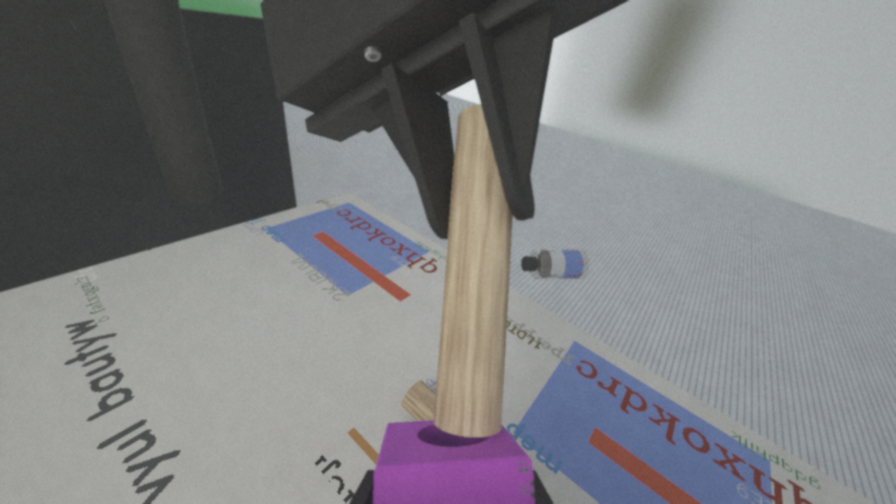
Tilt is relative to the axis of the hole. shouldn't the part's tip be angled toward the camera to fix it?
yes
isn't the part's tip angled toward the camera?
no
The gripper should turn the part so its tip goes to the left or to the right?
So the tip goes to the right.
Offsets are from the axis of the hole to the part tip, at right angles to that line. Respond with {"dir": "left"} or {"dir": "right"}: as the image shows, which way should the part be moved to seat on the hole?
{"dir": "left"}
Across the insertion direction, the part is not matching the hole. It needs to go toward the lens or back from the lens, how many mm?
Toward the lens, 2.7 mm.
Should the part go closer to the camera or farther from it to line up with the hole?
Closer
